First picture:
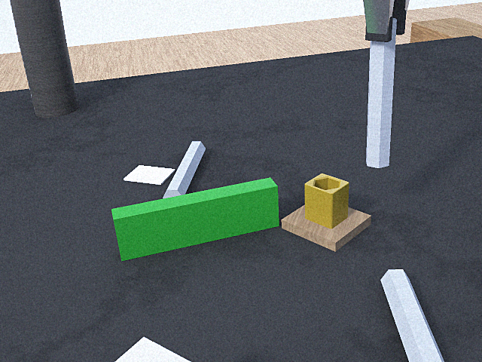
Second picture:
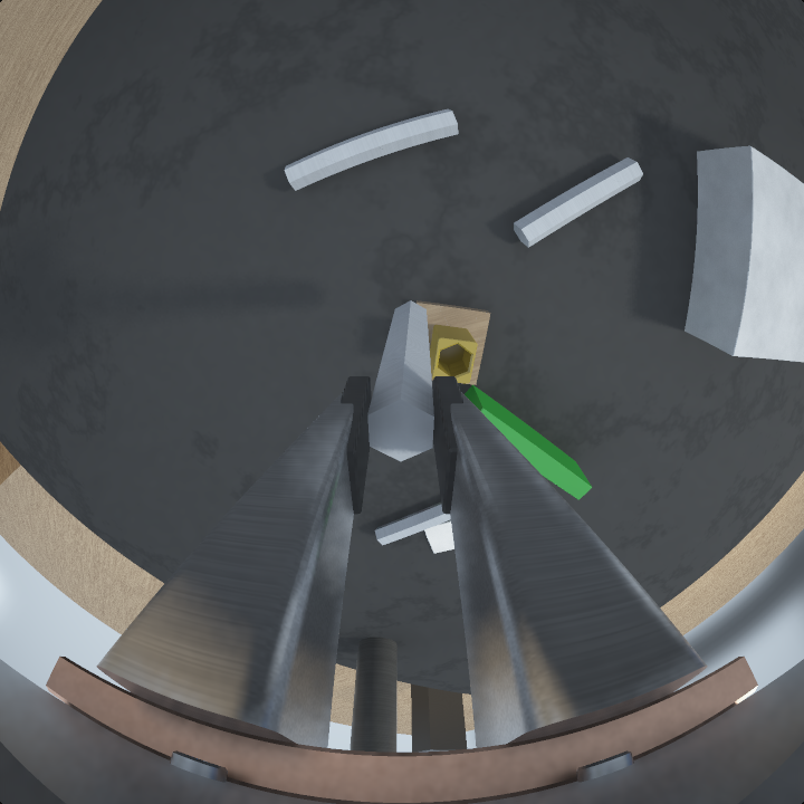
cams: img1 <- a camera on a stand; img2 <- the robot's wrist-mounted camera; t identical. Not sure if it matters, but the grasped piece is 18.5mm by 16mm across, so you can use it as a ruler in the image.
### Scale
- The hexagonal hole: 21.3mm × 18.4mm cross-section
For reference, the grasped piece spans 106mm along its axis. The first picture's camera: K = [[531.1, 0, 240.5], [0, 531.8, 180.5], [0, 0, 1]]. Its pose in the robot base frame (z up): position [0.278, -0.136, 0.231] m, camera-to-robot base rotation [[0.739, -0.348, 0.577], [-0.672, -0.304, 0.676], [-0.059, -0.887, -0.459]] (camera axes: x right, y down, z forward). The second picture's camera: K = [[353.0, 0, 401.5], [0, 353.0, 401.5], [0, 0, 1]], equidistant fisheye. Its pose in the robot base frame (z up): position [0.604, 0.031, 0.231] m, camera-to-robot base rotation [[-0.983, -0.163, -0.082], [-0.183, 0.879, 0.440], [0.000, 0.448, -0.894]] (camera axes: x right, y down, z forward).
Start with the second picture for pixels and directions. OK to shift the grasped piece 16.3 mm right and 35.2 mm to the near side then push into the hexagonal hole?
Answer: Not yet. That move goes the wrong way. Tilt the grasped piece's tail end 3° right, pivoting on its tip. Twist it 7° clockwise, as seen from its tail end. Shift the grasped piece 16.3 mm right and 35.2 mm to the far side. Then push it straight in.
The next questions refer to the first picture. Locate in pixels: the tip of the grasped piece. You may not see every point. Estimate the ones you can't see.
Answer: [377, 163]
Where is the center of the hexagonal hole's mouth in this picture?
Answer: [326, 182]
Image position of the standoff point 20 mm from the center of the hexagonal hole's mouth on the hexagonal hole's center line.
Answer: [327, 159]
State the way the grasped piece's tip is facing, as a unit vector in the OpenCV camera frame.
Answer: [0.06, 0.91, 0.40]
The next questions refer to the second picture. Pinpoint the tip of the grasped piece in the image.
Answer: [410, 317]
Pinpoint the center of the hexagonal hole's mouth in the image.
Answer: [454, 361]
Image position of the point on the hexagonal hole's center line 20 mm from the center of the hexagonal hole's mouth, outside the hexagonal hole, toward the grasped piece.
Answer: [459, 374]
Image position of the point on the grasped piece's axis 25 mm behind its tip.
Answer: [409, 332]
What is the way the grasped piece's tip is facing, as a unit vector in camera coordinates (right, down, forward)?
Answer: [0.05, -0.48, 0.87]
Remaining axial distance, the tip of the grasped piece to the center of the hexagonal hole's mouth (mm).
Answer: 12.5 mm
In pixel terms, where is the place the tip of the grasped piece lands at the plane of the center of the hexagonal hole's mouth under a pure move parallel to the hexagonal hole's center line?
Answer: [410, 312]
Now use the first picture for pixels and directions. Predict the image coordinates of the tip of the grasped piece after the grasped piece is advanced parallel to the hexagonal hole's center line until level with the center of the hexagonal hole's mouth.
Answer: [376, 178]
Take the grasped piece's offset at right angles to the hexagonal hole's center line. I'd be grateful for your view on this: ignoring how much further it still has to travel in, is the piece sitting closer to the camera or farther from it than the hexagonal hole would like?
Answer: farther
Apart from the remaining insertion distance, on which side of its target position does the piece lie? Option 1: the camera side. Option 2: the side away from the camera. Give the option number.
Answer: 2
